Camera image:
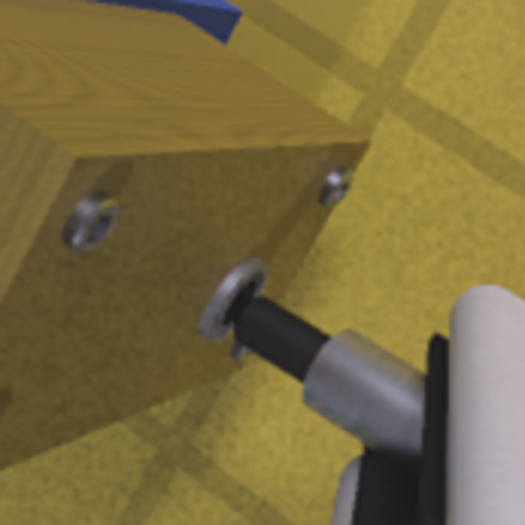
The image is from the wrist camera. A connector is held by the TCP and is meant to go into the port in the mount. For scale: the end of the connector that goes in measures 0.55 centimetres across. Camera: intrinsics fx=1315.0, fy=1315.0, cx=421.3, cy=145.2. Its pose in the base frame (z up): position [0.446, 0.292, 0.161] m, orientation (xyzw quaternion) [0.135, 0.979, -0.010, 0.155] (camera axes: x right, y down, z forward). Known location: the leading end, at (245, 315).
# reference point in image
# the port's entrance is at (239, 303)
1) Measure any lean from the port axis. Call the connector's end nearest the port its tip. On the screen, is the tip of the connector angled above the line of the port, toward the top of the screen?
No
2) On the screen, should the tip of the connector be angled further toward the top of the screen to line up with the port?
Yes
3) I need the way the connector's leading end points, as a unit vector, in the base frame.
[0.75, -0.64, -0.14]
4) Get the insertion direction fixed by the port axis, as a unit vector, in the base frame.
[0.68, -0.73, 0.00]
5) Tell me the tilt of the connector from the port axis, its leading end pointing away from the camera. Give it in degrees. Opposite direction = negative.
10
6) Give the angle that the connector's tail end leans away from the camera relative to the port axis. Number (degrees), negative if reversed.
-10
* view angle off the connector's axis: 63°
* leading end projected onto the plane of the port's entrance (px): (235, 308)
